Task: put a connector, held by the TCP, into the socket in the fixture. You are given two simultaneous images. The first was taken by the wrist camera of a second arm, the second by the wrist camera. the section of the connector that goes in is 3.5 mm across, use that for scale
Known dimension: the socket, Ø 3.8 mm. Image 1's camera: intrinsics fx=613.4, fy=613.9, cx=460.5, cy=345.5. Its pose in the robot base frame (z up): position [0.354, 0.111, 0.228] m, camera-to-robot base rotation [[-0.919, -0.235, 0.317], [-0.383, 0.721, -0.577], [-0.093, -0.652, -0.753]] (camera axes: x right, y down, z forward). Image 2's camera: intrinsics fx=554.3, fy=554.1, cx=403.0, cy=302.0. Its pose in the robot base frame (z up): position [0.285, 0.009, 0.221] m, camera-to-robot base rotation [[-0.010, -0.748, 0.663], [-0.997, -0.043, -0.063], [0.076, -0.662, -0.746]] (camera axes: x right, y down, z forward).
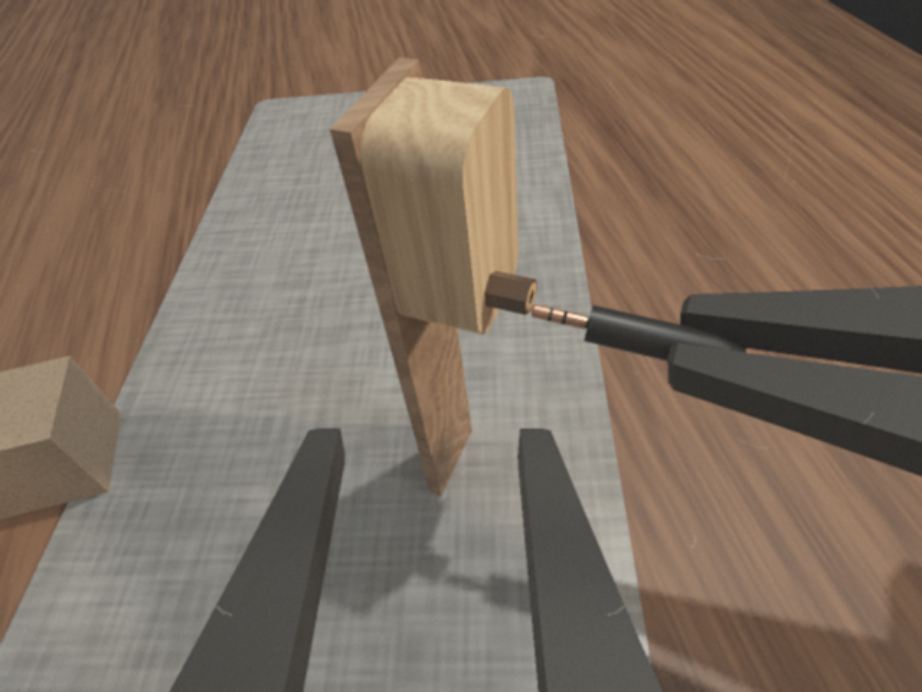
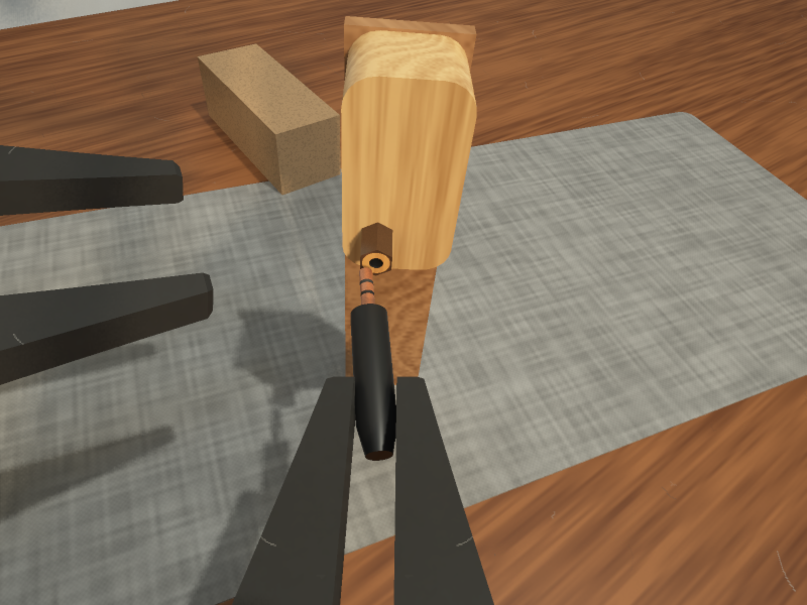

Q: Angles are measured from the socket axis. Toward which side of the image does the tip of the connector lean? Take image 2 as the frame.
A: Left

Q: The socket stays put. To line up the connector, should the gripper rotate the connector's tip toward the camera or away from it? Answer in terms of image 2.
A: Rotate the tip 6° away from the camera.

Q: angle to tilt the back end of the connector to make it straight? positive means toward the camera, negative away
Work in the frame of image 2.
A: +6°

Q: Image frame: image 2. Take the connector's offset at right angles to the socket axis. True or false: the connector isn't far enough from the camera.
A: False

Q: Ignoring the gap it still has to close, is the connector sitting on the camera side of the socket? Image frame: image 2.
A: No
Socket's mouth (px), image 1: [531, 297]
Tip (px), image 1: [532, 310]
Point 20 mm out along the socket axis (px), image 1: [610, 314]
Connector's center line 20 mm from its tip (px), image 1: [612, 328]
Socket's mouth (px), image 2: [376, 263]
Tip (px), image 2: [365, 270]
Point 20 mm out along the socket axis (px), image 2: [374, 321]
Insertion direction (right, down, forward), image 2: [-0.01, -0.75, 0.66]
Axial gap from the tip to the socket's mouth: 1 mm
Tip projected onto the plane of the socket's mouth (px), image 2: [365, 267]
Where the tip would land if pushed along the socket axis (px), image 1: [527, 309]

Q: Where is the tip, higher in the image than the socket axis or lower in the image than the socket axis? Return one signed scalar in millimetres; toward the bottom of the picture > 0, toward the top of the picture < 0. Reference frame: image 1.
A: +3
